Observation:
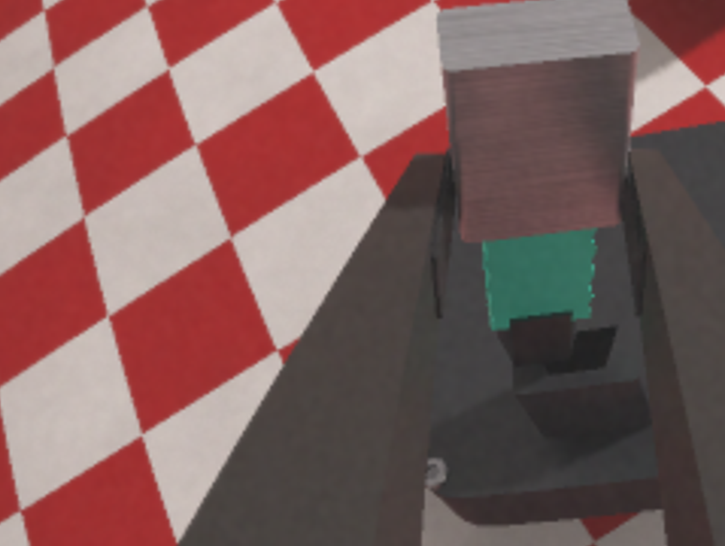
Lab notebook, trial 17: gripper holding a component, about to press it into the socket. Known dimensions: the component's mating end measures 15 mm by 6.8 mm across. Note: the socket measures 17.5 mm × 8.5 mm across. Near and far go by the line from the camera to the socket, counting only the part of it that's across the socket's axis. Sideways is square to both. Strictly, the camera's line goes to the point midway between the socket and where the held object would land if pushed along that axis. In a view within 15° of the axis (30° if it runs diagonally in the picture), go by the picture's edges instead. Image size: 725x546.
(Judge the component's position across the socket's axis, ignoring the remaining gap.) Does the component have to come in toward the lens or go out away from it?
in
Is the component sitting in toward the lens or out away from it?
out
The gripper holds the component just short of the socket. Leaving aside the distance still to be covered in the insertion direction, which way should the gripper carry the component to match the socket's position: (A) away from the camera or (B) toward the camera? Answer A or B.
B
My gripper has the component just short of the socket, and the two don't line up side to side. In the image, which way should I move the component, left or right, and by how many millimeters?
Right, 5 mm
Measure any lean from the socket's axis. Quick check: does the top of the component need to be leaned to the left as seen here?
Yes.
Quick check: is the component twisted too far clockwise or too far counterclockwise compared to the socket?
counterclockwise
